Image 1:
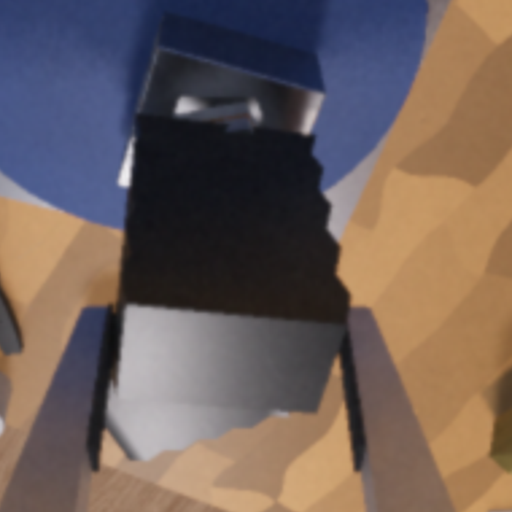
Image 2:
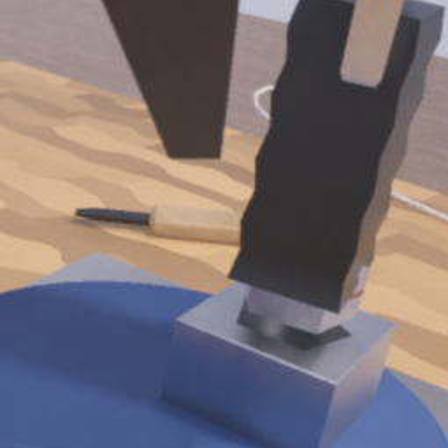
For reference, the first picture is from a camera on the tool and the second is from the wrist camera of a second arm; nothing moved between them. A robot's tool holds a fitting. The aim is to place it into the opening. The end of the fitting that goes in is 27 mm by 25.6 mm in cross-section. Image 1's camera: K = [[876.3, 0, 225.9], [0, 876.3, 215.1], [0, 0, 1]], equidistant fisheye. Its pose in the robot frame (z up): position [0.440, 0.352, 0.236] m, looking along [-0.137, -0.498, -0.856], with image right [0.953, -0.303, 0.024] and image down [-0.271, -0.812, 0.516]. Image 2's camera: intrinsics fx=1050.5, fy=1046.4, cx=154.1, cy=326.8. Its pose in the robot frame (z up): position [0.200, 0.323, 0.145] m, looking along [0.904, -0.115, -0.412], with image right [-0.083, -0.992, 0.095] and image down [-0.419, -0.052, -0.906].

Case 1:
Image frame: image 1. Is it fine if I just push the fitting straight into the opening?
No. Roll the fitting 9° clockwise, as seen from its tail end. Then slide it straight in.

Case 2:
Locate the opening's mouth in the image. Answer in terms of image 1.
[218, 140]

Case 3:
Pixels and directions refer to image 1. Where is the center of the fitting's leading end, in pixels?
[217, 148]

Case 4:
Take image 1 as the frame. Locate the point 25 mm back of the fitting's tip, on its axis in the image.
[220, 212]

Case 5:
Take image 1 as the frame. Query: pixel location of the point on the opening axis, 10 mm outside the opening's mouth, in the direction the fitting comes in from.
[217, 163]

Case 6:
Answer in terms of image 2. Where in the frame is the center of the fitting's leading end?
[294, 306]

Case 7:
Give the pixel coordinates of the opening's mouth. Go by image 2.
[290, 320]

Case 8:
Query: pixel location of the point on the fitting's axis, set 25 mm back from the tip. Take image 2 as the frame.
[322, 203]

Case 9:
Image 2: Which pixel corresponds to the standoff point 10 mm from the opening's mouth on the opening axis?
[300, 281]

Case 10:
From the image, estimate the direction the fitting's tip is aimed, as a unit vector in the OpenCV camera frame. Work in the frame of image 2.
[-0.19, 0.89, 0.42]

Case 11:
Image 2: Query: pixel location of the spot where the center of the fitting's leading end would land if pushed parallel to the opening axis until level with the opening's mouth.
[290, 320]

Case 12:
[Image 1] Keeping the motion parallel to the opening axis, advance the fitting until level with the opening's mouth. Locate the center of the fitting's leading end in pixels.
[217, 140]
